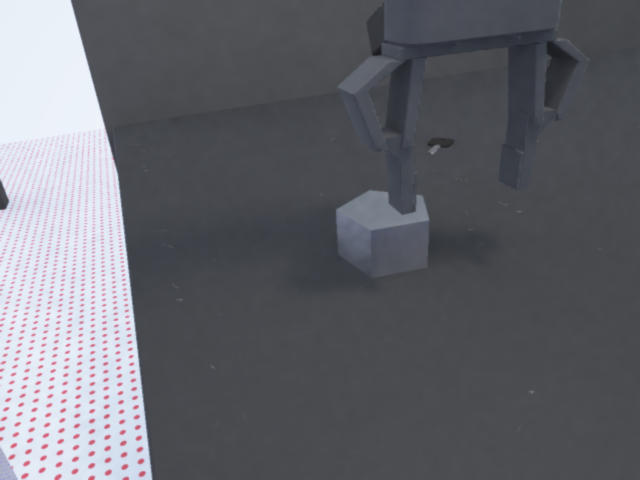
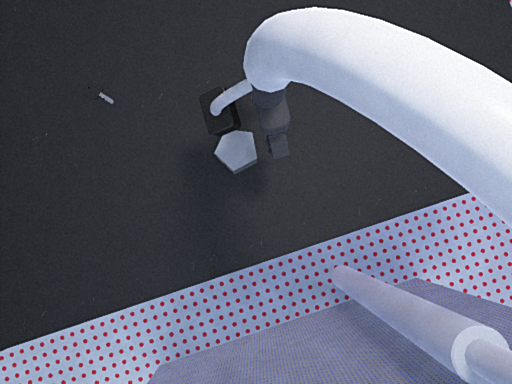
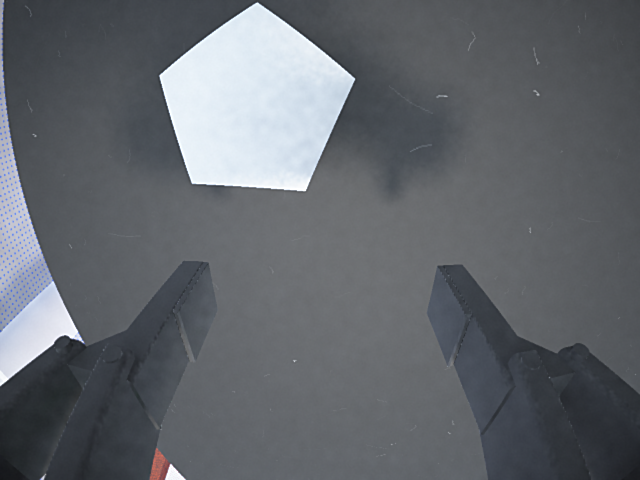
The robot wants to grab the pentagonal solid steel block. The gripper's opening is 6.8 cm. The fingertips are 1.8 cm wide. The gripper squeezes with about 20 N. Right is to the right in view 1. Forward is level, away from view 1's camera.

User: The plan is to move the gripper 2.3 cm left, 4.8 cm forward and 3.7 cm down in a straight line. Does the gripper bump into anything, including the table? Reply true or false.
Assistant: true
